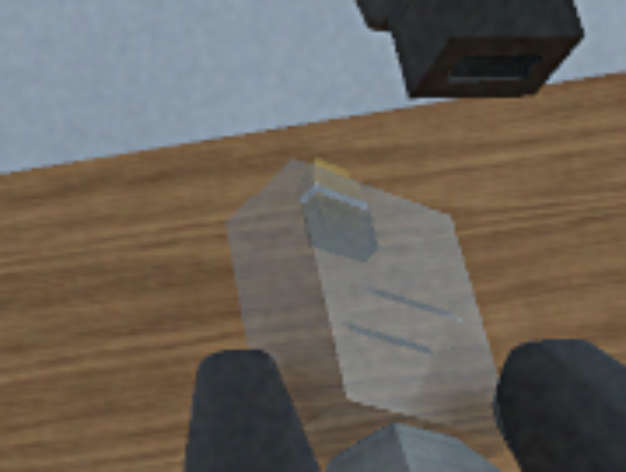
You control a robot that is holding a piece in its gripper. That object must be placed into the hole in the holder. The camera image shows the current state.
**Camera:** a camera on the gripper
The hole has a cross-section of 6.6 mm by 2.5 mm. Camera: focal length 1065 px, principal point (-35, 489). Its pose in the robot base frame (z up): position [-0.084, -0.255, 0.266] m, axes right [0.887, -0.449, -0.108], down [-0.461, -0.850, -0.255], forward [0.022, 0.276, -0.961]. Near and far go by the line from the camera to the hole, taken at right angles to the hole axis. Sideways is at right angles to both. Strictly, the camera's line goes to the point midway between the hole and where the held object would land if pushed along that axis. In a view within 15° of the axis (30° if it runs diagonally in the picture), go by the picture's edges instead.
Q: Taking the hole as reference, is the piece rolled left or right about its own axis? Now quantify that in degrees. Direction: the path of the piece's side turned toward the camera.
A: Right, 22 deg
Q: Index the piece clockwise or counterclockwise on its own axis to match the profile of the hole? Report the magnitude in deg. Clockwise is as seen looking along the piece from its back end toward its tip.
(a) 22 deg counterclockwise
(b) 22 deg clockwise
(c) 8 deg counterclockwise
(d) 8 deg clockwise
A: a
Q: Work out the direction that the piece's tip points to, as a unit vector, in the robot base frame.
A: [0.39, 0.90, -0.18]
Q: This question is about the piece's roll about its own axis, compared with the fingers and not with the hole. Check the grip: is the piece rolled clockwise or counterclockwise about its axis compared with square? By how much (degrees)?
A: Clockwise, 29 deg
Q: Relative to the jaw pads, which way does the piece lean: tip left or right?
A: Left
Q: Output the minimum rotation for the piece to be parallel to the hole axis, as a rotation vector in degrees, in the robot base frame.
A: [6, -2, 2]
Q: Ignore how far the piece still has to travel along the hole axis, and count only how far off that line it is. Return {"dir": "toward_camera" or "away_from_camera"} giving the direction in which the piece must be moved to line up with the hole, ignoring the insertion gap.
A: {"dir": "toward_camera"}
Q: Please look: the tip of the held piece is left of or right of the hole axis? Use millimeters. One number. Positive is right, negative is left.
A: -14.3
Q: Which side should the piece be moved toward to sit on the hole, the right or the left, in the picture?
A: right
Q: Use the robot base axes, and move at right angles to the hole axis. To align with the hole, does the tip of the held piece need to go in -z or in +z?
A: +z
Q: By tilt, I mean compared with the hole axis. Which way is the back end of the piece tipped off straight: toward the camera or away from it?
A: The back end is tipped toward the camera.
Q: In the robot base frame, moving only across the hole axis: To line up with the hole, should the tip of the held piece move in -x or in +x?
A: +x
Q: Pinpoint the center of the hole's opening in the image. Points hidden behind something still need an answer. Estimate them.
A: (494, 68)
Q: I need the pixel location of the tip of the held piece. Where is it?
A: (325, 167)
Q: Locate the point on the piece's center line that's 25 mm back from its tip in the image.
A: (384, 413)
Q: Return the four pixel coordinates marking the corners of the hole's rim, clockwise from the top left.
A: (463, 57), (541, 56), (523, 78), (447, 79)
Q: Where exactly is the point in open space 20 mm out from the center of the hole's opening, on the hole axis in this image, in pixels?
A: (557, 285)
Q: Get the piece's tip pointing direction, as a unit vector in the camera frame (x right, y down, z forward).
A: [-0.04, -0.90, 0.43]
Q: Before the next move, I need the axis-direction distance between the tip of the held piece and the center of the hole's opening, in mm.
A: 2.0 mm
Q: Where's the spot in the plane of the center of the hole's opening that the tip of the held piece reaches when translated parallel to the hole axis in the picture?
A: (321, 149)
